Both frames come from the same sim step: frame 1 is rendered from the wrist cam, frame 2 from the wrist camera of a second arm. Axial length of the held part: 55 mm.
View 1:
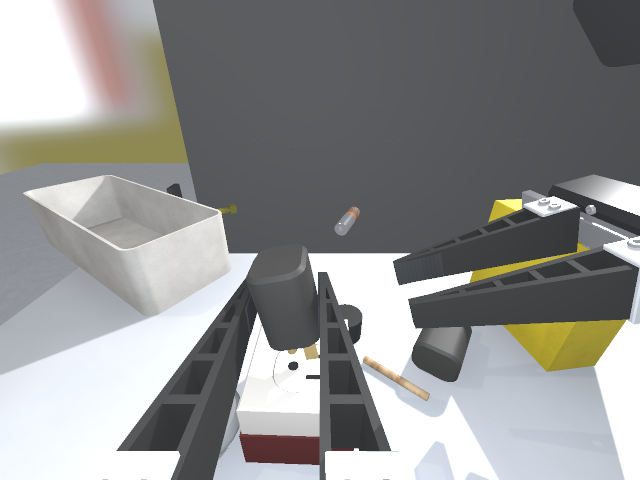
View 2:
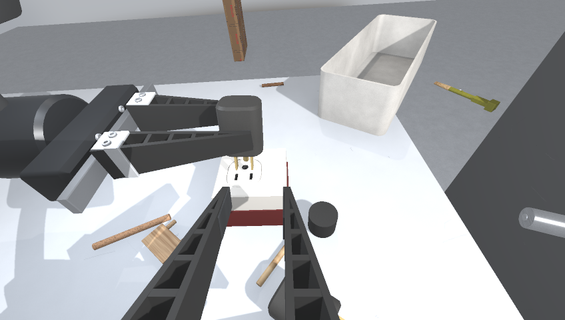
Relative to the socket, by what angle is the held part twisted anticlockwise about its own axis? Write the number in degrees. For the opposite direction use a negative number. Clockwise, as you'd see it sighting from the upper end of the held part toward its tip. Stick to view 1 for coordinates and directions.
2
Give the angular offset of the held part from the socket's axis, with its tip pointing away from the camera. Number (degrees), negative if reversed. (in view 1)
-4
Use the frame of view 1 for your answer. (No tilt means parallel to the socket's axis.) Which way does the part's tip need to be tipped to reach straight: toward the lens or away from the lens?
Away from the lens, by 4°.
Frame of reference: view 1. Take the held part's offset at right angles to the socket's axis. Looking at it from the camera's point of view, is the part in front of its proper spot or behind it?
behind
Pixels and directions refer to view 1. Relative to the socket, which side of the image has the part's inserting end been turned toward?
Right
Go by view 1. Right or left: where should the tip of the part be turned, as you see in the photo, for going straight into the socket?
left
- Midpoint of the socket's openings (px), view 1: [304, 366]
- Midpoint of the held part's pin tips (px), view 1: [303, 350]
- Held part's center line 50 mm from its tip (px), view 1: [280, 269]
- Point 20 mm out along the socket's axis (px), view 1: [303, 339]
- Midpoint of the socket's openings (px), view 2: [244, 172]
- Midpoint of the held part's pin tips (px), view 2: [245, 164]
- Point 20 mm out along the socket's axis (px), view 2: [240, 155]
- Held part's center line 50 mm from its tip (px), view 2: [239, 108]
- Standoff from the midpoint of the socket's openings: 9.4 mm
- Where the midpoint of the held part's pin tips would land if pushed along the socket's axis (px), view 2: [247, 171]
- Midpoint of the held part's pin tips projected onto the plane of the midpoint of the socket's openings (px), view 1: [304, 362]
